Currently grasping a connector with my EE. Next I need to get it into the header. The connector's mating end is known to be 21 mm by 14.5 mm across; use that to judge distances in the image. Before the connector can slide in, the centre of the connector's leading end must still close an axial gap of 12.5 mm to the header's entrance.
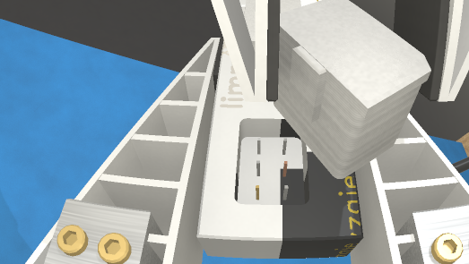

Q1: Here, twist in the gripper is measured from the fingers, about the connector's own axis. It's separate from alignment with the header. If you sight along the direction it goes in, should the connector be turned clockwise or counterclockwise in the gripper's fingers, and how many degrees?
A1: Clockwise, 32 degrees
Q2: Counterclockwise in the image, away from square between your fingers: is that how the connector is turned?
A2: Yes
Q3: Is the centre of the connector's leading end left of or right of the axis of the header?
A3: Right
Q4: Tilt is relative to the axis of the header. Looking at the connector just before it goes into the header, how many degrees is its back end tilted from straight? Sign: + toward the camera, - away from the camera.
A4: -3°
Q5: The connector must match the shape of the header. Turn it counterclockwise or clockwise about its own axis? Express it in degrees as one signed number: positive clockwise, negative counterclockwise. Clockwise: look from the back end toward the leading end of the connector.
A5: 32
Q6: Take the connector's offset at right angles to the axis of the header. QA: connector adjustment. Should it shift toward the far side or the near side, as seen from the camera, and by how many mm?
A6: Near side, 2.6 mm
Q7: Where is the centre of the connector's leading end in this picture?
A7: [332, 123]
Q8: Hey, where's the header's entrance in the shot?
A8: [272, 158]
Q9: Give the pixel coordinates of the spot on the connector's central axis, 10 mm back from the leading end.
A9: [342, 86]
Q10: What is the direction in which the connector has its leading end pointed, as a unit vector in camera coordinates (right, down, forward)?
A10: [-0.01, 0.76, 0.65]
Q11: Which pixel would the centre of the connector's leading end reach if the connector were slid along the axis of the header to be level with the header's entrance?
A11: [323, 156]
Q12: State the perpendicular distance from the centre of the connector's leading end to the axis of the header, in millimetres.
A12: 11.1
